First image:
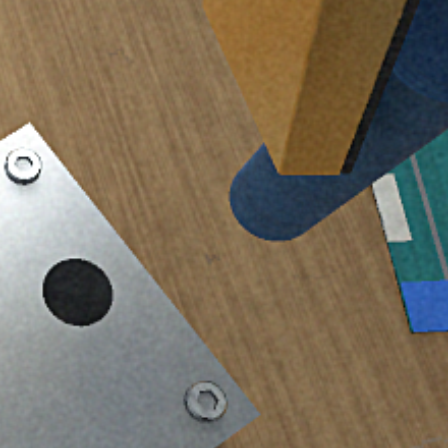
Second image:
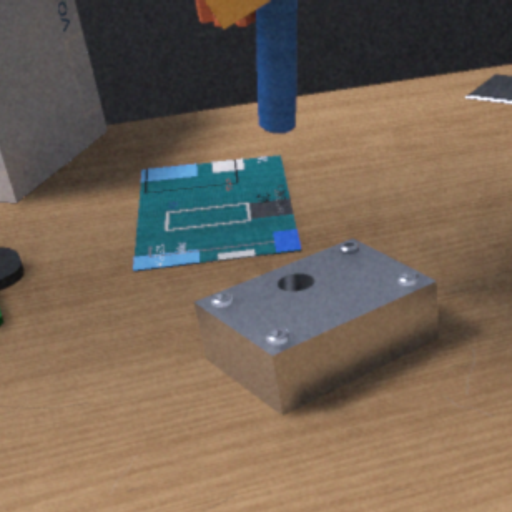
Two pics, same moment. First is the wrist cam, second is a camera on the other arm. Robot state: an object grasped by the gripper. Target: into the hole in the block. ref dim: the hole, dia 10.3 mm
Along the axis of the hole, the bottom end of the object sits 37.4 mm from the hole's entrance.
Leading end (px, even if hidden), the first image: (271, 201)
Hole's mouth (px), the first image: (77, 291)
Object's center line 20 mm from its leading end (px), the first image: (325, 152)
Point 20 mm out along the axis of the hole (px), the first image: (104, 247)
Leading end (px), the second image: (277, 127)
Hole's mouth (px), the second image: (296, 282)
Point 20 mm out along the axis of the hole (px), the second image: (286, 214)
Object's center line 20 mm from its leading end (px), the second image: (276, 50)
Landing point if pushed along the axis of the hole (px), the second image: (295, 256)
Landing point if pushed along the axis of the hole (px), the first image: (185, 294)
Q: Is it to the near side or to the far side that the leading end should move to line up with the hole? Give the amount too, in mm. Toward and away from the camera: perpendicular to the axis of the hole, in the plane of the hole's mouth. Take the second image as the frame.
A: 16 mm to the near side
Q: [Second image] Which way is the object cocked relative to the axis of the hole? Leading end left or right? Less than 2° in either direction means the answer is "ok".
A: Left
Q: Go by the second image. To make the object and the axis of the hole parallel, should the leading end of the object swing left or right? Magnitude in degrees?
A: 7° right
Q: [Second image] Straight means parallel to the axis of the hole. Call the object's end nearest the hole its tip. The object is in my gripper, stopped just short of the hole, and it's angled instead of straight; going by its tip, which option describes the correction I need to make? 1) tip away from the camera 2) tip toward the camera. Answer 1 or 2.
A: 2
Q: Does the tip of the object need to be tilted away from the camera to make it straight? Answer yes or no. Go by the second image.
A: no
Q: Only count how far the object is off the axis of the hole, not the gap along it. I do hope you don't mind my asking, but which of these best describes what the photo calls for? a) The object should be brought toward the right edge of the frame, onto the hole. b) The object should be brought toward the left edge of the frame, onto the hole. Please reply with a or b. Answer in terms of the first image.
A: b
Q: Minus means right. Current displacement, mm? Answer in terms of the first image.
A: -16 mm
